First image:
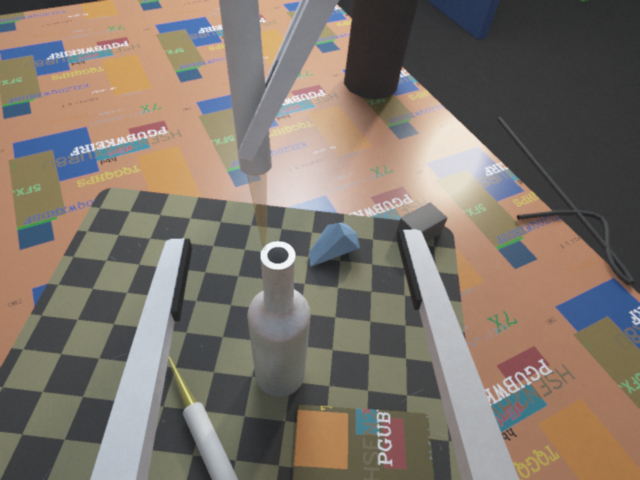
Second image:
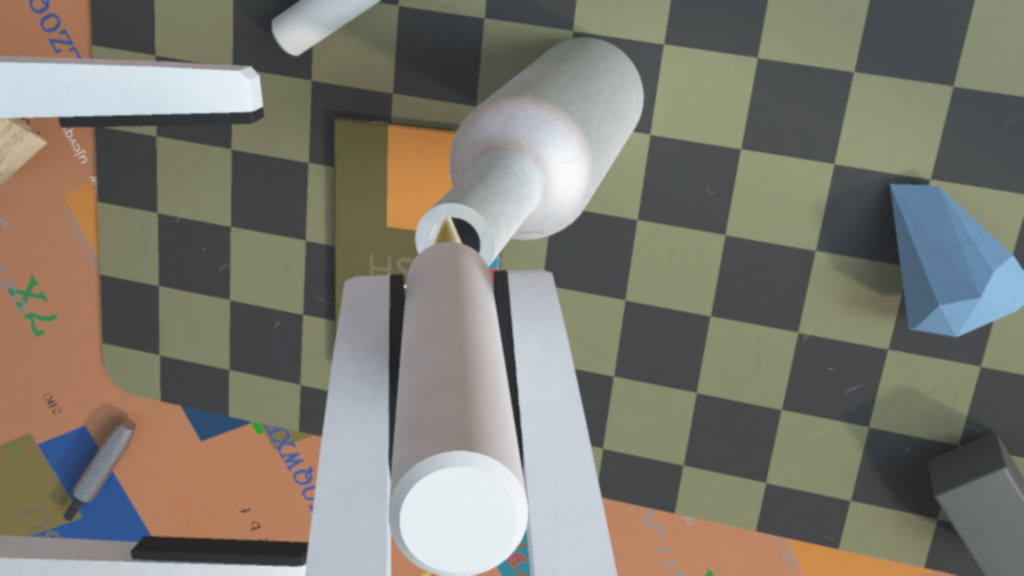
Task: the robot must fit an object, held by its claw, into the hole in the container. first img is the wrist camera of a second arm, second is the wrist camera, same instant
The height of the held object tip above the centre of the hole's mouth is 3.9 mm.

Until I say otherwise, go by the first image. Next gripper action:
Swing the object's back end 3° to the right and 18° nearer to the camera, pivoting on its tip. Shift the object 5.5 mm to the right. Then slide it straight in.
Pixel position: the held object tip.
(264, 249)
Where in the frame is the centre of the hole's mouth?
(277, 255)
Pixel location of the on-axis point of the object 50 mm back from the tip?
(252, 136)
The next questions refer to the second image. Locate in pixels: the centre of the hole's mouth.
(454, 242)
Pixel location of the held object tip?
(446, 219)
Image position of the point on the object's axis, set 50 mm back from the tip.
(450, 309)
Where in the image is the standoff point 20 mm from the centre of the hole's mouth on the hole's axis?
(420, 281)
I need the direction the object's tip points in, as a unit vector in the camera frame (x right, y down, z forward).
[-0.06, -0.29, 0.95]
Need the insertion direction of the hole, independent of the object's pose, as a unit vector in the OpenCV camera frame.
[0.24, -0.35, 0.91]
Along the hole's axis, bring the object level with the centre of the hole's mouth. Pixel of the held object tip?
(452, 212)
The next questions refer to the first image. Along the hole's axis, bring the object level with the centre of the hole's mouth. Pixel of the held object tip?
(264, 255)
